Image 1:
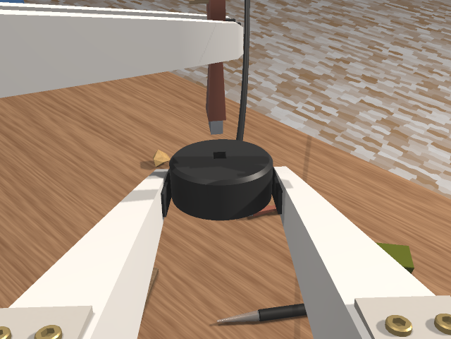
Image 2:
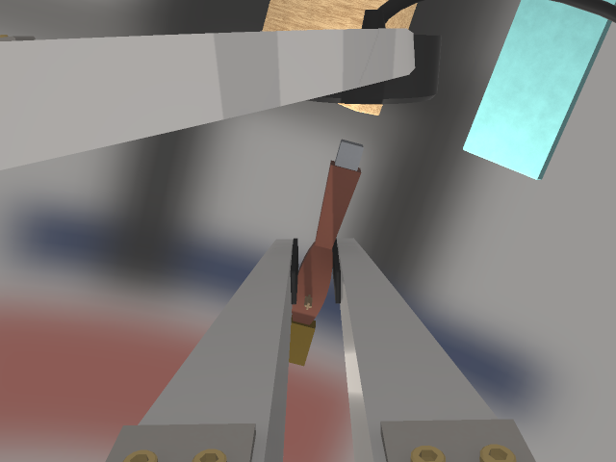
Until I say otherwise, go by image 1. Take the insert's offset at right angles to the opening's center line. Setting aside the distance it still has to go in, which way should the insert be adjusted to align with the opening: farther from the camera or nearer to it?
Farther

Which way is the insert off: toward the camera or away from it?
Toward the camera, 4.9 mm.

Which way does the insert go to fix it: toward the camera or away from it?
Away from the camera, 4.9 mm.

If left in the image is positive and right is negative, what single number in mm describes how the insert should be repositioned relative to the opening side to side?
-1.2 mm

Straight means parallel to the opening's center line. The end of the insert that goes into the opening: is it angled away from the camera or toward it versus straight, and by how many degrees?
Away from the camera, 14°

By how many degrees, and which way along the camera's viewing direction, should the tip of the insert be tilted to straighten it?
14° toward the camera

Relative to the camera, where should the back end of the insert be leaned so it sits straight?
Away from the camera

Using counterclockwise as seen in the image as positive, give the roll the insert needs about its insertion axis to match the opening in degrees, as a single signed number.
-6
